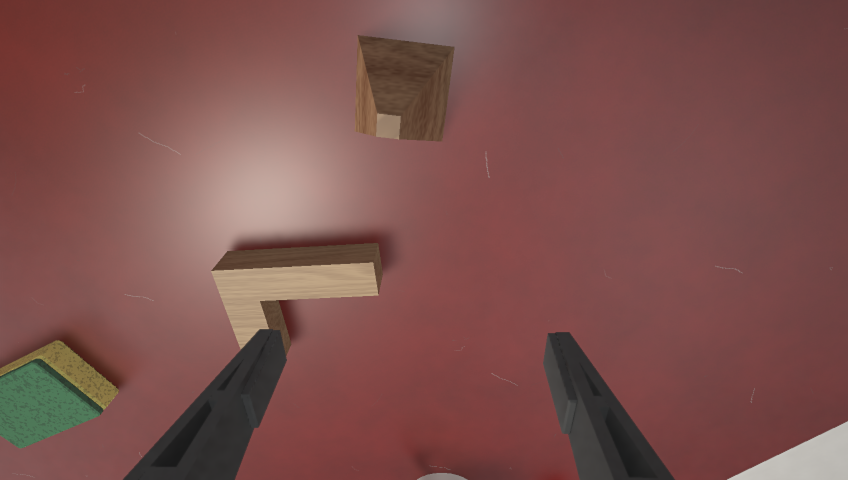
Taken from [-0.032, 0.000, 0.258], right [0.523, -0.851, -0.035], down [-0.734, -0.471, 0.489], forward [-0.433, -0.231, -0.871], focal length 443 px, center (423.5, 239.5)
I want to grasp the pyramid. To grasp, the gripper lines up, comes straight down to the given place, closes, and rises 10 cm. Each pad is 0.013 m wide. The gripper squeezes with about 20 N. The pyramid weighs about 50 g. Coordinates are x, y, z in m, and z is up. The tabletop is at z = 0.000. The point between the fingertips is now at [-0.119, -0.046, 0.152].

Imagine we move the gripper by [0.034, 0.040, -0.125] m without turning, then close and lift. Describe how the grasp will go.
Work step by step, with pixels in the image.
Open fingertips: [314, 100] and [476, 99]
Their height above the table: 0.027 m
Way in: clear.
The fingers overlap it by 0.048 m from their tips.
Width at the pads: 0.037 m
Once gripped, the pads press on it about 15° from head-on.
Weight: about 50 g
Center of mass: [398, 99], 0.001 m horizontally from the middle of where it's gripped
The pads can hold that.
Answer: It's held firmly, and lifts cleanly.

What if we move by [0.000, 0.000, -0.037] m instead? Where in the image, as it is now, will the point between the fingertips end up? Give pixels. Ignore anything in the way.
[418, 279]

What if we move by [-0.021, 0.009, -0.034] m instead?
[371, 309]

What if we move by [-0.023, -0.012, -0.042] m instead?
[415, 323]

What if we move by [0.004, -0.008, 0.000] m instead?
[441, 349]
